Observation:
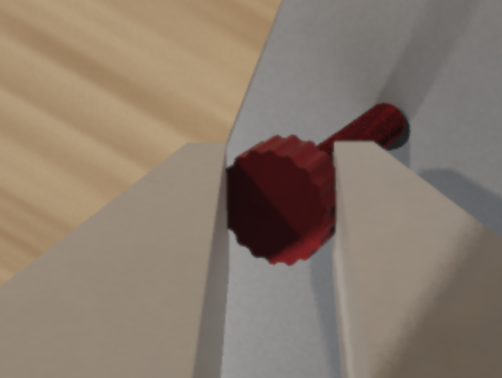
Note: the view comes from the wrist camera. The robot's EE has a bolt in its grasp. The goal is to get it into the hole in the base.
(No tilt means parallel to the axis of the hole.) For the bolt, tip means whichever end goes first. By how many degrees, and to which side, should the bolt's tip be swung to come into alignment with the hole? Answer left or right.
18 degrees, left
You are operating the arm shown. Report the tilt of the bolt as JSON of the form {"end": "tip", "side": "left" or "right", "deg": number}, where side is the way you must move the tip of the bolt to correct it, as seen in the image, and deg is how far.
{"end": "tip", "side": "left", "deg": 18}
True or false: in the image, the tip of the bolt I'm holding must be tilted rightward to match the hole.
False
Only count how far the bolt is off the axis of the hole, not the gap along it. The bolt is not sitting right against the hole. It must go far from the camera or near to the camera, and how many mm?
Far from the camera, by 1.5 mm.
